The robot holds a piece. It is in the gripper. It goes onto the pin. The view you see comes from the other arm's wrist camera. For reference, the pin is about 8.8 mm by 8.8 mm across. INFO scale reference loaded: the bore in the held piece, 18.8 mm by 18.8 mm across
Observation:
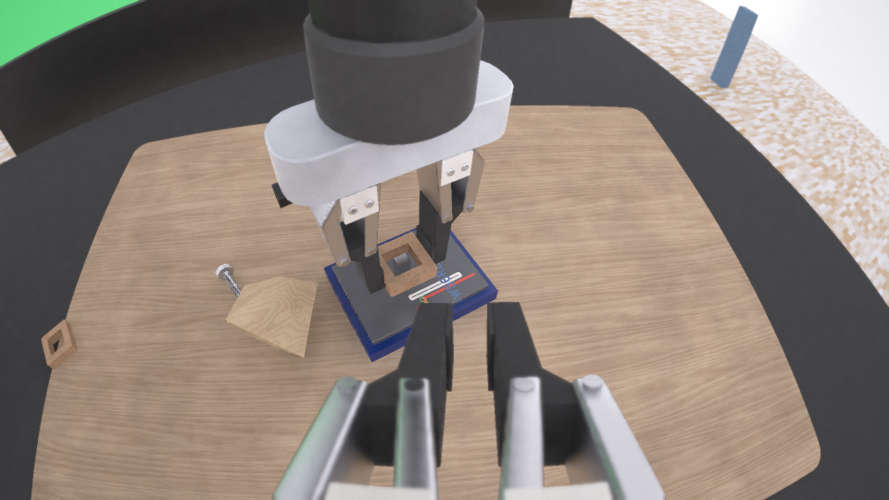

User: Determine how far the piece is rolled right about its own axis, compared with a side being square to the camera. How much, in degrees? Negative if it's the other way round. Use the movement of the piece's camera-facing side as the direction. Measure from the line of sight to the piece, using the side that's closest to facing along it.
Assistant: 25
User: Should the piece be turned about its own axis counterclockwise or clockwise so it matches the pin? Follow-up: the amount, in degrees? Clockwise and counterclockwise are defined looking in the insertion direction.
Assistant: 0 deg
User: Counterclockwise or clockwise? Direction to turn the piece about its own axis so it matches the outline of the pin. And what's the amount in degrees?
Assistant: 0 deg
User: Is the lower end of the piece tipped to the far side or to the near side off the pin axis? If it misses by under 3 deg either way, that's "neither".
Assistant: neither
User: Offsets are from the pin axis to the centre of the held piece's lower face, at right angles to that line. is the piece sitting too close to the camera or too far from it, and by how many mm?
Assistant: too close to the camera, 12.7 mm
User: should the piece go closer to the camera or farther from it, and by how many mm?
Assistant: farther from the camera, 12.7 mm
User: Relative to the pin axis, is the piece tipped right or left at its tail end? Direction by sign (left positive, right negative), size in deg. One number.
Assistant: 0
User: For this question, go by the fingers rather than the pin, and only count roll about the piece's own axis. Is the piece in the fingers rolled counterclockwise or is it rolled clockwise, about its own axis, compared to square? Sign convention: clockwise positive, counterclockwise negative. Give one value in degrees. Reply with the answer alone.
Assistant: 0
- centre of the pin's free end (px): (401, 258)
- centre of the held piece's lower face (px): (402, 267)
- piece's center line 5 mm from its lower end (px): (401, 263)
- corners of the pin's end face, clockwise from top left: (392, 256), (404, 251), (410, 260), (398, 266)
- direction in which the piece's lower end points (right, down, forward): [-0.04, 0.62, 0.79]
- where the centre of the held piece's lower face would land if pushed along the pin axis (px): (402, 274)
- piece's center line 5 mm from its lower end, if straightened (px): (401, 263)
